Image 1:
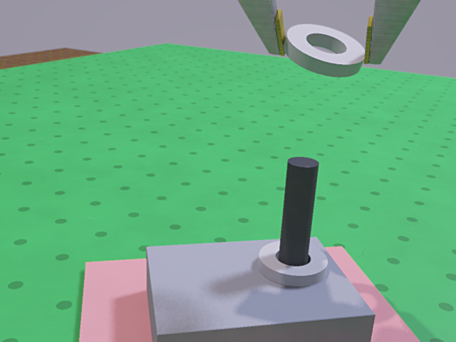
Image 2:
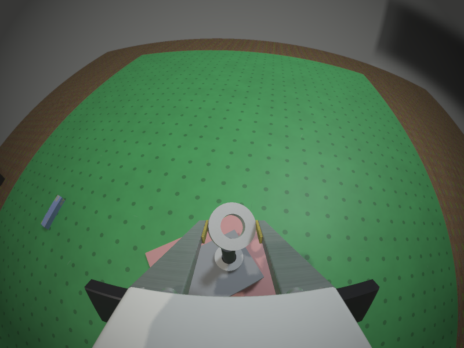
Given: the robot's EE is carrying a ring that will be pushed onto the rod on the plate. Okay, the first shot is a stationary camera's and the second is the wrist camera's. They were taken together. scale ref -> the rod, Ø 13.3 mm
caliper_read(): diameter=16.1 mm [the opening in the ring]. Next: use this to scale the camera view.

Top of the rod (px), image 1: [303, 161]
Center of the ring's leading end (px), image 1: [321, 56]
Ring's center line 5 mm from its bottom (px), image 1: [325, 44]
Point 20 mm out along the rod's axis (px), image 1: [308, 115]
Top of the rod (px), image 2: [227, 244]
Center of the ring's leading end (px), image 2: [230, 227]
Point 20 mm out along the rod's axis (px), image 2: [227, 237]
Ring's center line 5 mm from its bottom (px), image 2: [232, 226]
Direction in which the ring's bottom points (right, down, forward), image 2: [-0.24, 0.37, 0.90]
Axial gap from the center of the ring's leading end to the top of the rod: 4.4 cm
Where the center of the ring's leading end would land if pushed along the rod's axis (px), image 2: [231, 246]
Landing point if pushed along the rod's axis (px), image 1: [309, 163]
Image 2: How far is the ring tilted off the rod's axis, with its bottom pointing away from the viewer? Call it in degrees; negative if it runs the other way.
16.5
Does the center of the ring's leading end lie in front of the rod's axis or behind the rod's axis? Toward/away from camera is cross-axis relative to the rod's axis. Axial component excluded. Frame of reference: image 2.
In front
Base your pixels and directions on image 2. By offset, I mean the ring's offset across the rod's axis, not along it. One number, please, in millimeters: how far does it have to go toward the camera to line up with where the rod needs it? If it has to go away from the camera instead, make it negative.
-2 mm
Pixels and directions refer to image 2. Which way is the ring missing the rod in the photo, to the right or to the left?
It's missing it to the right.
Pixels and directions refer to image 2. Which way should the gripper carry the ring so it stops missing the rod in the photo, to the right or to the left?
It should carry it to the left.
